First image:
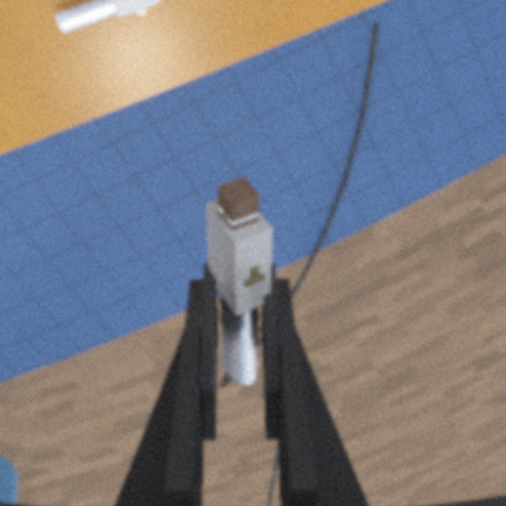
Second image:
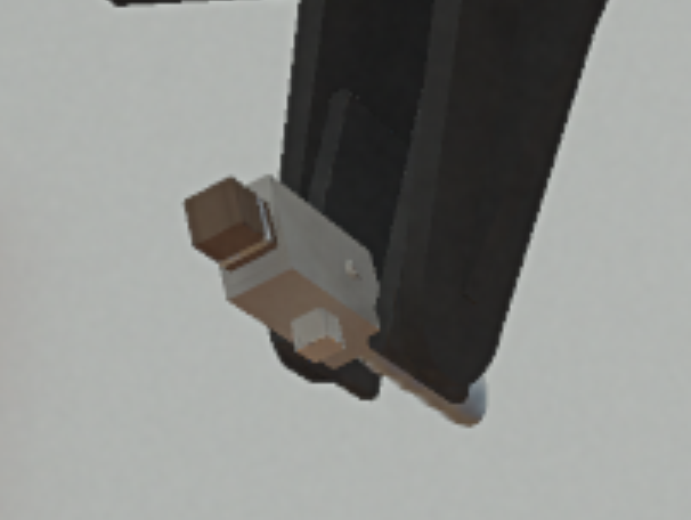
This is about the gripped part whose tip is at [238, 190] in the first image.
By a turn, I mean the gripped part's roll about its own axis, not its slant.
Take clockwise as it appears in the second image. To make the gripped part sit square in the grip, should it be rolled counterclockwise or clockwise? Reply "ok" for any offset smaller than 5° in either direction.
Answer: clockwise

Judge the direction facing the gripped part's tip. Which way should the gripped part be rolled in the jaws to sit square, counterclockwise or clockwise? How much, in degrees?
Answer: 28° clockwise

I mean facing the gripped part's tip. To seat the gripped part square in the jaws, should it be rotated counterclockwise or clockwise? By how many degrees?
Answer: 28° clockwise
